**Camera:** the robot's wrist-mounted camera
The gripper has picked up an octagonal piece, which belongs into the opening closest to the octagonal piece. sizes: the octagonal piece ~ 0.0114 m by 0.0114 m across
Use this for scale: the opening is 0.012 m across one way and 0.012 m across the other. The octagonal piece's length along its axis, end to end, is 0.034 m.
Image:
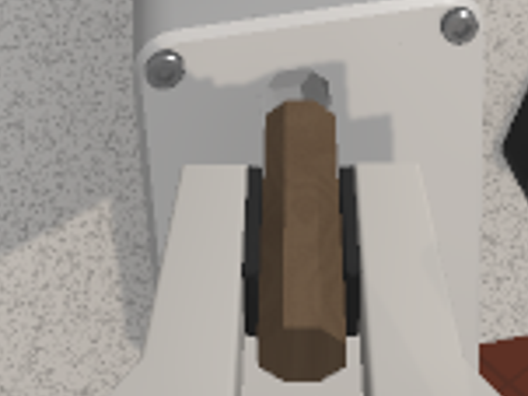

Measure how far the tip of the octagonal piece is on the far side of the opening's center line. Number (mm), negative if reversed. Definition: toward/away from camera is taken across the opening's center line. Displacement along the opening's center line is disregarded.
0
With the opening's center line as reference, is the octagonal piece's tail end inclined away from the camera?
yes
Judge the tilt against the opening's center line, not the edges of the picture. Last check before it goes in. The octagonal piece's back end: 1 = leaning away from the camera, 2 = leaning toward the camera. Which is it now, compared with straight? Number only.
1
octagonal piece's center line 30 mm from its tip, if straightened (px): (341, 289)
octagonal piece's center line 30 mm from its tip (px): (301, 321)
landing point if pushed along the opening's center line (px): (294, 101)
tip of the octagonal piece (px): (300, 125)
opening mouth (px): (295, 100)
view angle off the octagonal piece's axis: 50°
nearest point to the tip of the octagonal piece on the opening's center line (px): (301, 123)
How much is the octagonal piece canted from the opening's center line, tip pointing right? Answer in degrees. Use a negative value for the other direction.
12
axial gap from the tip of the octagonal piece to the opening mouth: 6 mm
